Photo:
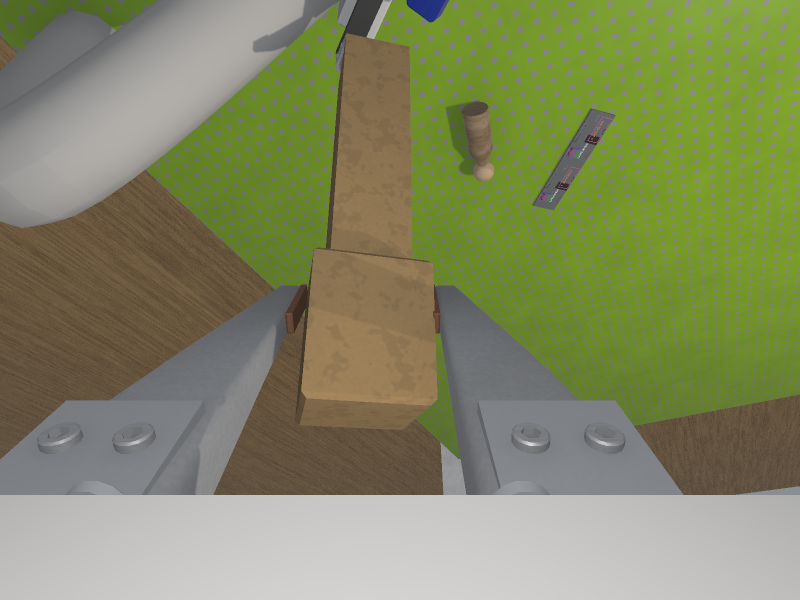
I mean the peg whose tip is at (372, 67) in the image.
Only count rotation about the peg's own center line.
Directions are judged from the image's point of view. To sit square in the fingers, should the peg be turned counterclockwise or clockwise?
Counterclockwise

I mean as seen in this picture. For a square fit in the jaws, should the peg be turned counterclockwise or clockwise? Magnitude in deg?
13 deg counterclockwise

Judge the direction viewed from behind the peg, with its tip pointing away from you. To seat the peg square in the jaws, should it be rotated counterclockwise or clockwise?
Counterclockwise

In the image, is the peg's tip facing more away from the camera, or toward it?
Away
